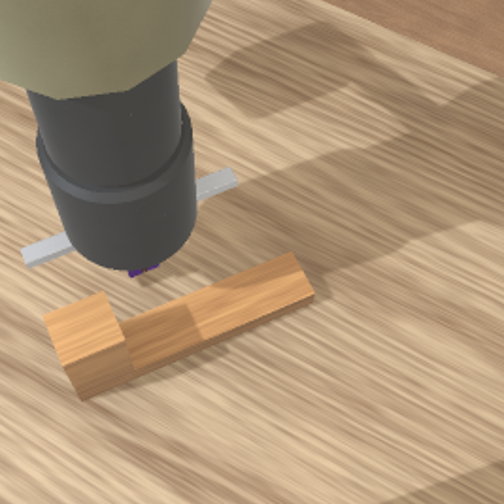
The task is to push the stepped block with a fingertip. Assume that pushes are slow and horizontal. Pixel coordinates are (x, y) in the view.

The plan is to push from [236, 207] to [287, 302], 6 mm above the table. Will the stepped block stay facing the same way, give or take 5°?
No.
